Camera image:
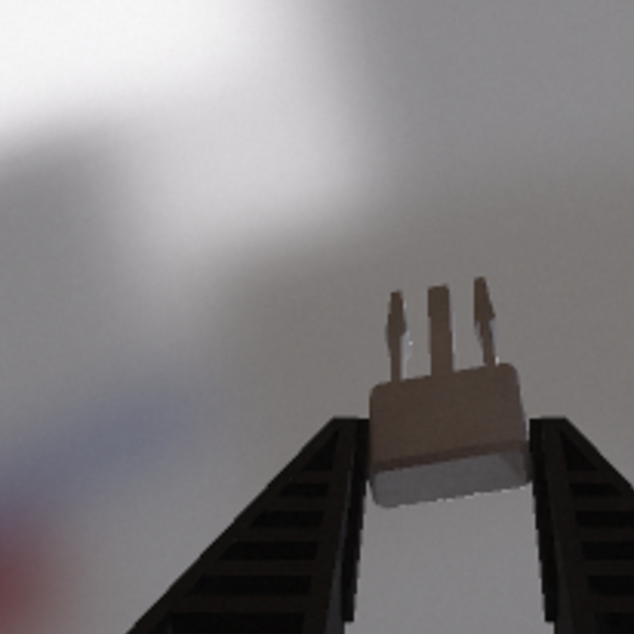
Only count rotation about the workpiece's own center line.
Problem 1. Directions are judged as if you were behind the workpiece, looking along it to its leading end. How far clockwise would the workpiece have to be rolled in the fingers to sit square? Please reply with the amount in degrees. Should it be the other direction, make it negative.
10

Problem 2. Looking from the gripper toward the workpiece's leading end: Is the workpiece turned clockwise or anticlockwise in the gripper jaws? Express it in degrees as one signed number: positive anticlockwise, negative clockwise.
10

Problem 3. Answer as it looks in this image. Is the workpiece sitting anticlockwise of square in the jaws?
yes

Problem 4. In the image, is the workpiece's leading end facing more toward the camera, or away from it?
away
